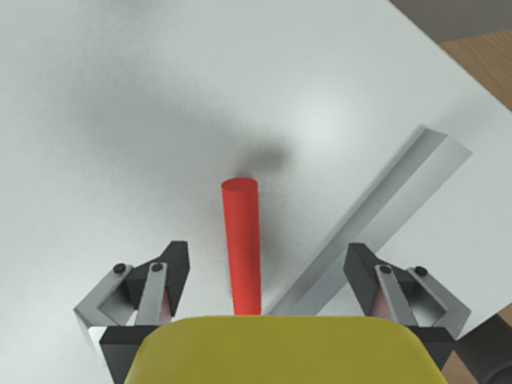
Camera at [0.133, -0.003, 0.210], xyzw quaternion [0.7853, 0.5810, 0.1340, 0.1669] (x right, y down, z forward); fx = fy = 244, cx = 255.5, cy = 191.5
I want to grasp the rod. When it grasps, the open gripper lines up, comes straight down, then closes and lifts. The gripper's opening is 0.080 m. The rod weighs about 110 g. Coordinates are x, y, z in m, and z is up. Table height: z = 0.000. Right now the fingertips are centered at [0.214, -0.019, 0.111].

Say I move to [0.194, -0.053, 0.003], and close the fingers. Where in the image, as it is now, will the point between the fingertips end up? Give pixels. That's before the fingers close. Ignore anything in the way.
[218, 169]

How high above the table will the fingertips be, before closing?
0.003 m

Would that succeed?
No.
